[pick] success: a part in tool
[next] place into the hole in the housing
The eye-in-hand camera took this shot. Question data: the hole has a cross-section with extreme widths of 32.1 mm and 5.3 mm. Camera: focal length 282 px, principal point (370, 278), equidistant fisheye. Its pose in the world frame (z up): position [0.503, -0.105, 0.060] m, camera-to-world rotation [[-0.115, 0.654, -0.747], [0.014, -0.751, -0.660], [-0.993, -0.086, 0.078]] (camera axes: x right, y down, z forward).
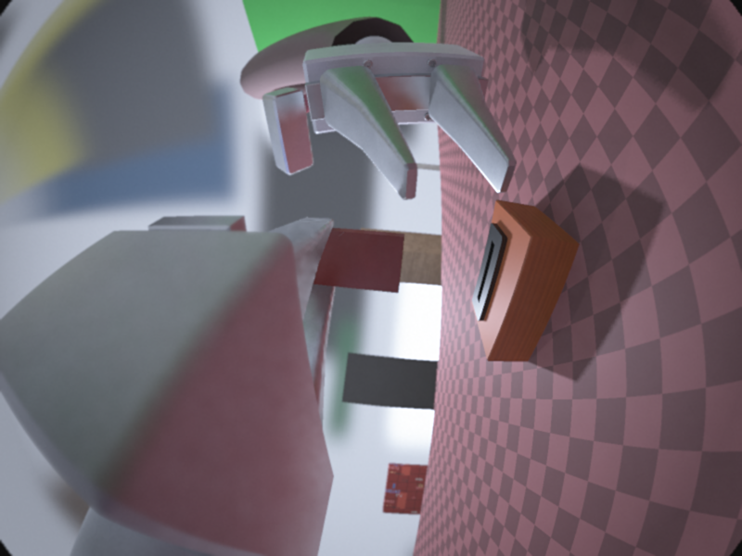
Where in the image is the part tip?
(401, 264)
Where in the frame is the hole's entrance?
(485, 273)
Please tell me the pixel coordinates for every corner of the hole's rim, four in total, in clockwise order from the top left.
(491, 240), (494, 244), (478, 303), (476, 297)
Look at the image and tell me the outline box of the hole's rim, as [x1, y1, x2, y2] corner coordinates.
[476, 240, 494, 303]
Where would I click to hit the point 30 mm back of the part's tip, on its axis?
(340, 258)
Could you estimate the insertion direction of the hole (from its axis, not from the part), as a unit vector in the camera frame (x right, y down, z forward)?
[0.99, 0.09, -0.08]
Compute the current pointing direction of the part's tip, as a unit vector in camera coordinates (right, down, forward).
[0.99, 0.10, -0.09]
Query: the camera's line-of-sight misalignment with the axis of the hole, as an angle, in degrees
71 degrees
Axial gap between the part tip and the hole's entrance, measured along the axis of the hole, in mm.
40.3 mm
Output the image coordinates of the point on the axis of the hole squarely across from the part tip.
(401, 265)
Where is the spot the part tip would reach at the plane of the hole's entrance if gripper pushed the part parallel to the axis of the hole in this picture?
(482, 272)
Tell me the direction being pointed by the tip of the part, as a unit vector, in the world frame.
[0.02, 0.00, -1.00]
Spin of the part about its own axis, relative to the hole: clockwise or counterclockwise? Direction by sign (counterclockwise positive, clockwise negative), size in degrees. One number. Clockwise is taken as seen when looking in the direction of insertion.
0
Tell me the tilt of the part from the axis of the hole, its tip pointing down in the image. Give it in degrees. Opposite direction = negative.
1
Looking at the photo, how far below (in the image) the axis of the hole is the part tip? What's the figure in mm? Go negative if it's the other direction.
-0.3
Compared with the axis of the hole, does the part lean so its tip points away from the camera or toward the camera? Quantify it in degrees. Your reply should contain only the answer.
Toward, 1 degree
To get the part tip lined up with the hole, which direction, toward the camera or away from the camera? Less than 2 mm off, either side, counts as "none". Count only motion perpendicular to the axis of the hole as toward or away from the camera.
Toward
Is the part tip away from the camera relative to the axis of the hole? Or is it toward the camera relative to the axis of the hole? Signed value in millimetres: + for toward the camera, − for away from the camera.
-5.2
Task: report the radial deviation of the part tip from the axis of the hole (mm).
5.2 mm
